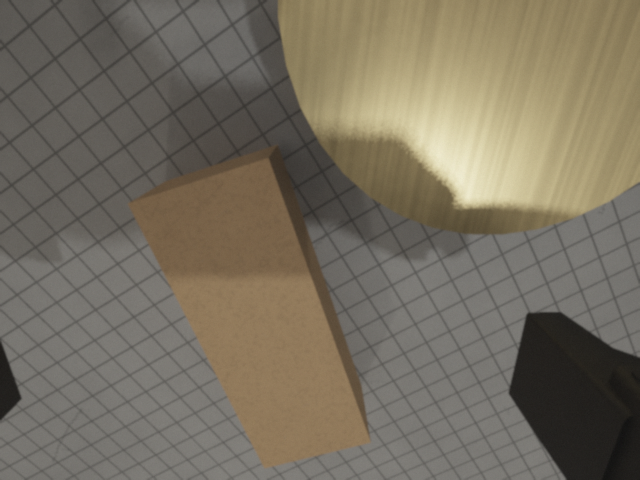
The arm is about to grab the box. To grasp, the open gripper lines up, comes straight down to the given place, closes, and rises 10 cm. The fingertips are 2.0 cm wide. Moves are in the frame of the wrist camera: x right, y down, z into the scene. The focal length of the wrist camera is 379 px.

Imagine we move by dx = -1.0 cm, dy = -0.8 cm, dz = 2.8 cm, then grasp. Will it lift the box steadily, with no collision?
Yes.
